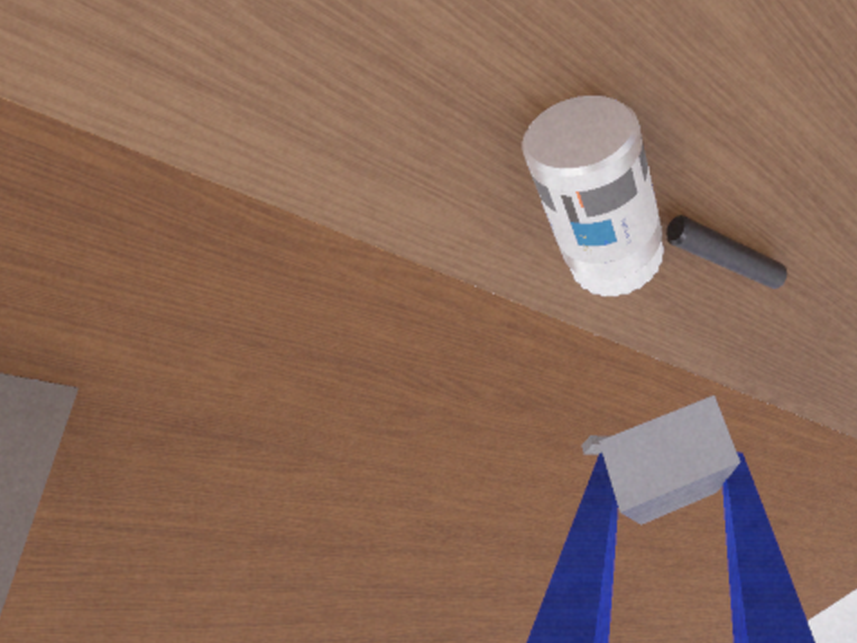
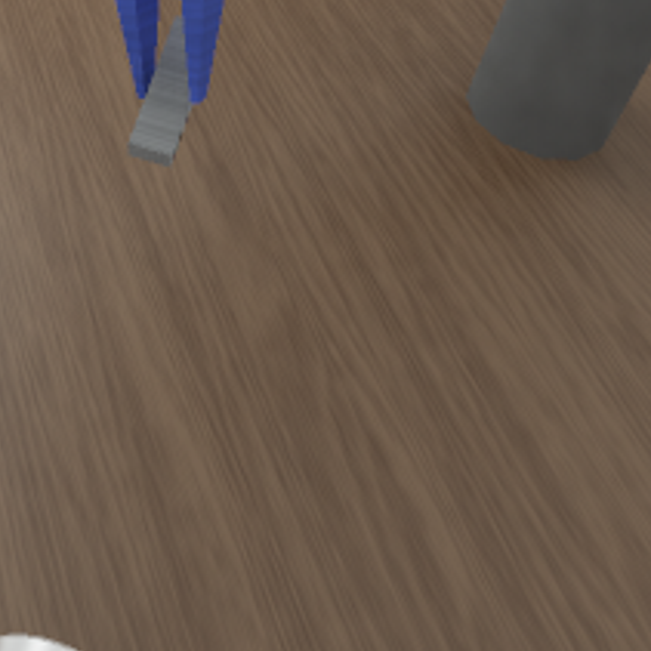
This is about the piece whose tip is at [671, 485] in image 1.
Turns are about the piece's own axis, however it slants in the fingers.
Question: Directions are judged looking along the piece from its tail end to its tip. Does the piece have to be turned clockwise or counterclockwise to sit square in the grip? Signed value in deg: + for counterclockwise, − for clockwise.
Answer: -21
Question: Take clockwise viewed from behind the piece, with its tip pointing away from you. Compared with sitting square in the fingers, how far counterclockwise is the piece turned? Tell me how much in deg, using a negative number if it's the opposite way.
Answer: 21
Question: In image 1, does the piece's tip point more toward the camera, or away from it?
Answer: away
